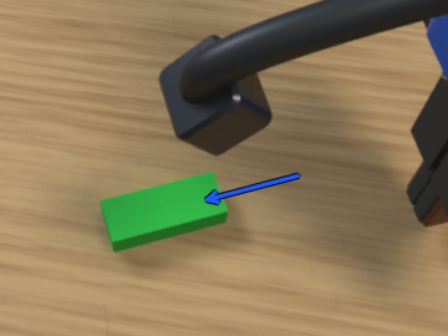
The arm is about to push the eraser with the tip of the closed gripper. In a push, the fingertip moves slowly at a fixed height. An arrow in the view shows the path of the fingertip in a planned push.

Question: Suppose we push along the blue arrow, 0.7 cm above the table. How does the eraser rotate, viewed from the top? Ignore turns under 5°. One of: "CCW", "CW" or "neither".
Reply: neither
